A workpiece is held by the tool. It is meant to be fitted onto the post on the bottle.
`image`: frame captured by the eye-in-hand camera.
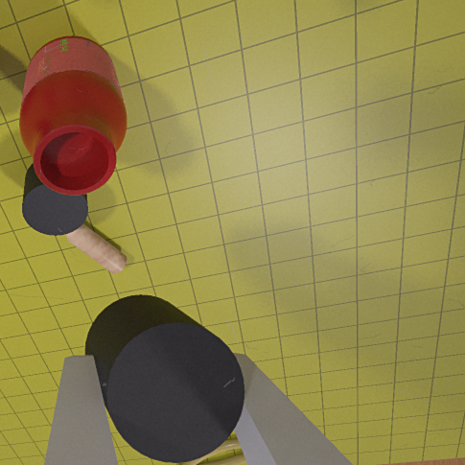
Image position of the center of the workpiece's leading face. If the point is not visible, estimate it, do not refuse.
(140, 350)

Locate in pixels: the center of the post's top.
(74, 162)

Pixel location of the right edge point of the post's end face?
(114, 157)

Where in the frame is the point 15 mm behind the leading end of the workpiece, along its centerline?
(159, 372)

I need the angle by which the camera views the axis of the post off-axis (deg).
32

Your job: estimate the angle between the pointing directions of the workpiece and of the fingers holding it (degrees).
31

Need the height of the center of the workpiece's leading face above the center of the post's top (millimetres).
48.0

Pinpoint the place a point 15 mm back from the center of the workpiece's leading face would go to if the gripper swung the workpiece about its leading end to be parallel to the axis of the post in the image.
(148, 399)

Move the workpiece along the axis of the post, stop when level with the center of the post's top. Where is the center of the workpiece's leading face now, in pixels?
(121, 240)

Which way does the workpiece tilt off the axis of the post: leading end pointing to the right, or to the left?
Left

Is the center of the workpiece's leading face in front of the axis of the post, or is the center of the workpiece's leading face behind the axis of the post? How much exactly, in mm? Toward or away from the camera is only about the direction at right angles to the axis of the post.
36.5 mm behind

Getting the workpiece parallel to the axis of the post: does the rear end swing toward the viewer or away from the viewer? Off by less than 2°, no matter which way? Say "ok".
Away

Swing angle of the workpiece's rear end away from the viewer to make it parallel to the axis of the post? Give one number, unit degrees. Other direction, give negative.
32

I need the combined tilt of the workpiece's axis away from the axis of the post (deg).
34
